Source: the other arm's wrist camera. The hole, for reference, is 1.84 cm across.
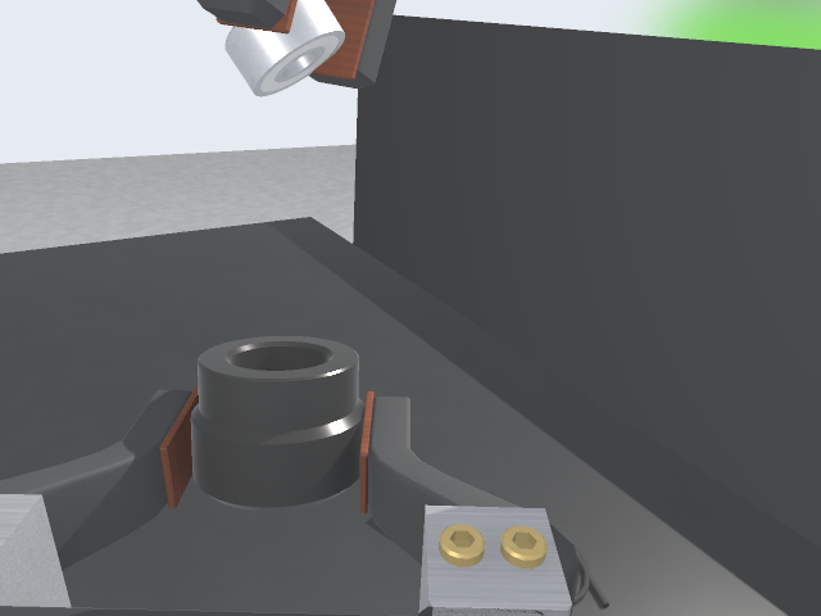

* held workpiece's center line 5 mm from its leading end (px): (282, 37)

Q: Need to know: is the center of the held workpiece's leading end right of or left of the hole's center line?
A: right
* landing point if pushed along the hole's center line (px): (300, 363)

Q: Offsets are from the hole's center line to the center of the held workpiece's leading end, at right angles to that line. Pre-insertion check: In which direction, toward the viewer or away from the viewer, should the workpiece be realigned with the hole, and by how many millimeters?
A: Away from the viewer, 6 mm

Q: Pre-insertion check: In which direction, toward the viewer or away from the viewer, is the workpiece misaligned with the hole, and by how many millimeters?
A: Toward the viewer, 6 mm
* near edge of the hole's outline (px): (279, 369)
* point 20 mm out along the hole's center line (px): (279, 249)
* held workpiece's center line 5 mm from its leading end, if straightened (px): (299, 32)
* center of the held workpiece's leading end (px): (299, 64)
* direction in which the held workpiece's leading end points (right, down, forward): [0.54, 0.83, 0.15]

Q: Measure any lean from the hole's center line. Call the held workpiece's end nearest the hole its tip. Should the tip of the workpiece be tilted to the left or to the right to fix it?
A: The tip should be tilted to the left.

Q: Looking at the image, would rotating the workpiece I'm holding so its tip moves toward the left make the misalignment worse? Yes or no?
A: No

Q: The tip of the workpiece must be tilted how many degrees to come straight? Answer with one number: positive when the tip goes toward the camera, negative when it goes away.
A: -9°
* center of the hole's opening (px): (280, 354)
